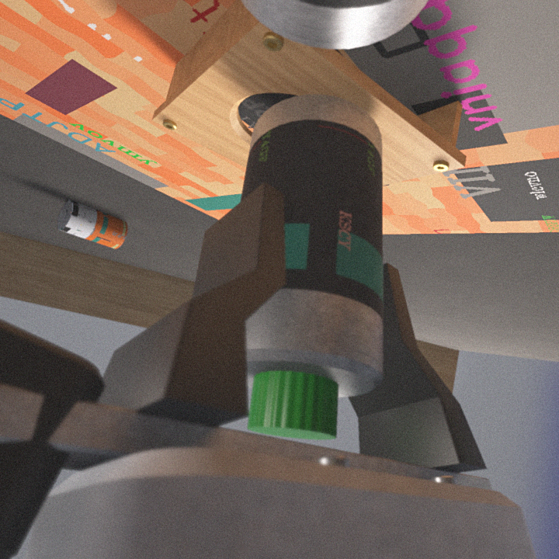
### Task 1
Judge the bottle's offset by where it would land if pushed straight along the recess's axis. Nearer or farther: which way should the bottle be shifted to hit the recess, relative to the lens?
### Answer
Farther
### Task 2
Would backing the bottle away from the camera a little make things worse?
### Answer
No
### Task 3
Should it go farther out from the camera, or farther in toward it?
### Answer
Farther out from the camera, 11 mm.
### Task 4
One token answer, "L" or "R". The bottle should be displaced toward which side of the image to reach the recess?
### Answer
L
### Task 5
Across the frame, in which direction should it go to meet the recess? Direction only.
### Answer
left
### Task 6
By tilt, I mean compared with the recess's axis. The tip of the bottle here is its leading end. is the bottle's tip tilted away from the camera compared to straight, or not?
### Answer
yes
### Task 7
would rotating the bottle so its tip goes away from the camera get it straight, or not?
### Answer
no
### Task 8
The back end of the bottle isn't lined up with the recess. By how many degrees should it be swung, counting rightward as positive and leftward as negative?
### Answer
-5°
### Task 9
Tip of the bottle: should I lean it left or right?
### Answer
Right.
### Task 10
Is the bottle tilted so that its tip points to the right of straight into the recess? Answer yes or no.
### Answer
no
